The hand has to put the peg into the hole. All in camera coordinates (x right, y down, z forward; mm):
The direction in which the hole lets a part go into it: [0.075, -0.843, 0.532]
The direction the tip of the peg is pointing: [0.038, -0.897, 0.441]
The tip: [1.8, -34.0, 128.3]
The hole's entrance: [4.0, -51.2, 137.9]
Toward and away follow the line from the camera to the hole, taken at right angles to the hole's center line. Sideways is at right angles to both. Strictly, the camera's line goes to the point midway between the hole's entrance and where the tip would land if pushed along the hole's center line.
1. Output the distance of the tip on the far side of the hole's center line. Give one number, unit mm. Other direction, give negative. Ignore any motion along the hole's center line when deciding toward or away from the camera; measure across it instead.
+1.2
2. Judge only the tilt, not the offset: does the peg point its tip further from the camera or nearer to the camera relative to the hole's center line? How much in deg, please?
Nearer, 6 degrees
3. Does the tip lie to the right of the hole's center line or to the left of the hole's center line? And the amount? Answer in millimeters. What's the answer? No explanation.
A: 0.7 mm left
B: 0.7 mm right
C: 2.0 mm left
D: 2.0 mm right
A
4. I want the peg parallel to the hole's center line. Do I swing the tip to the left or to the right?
Right
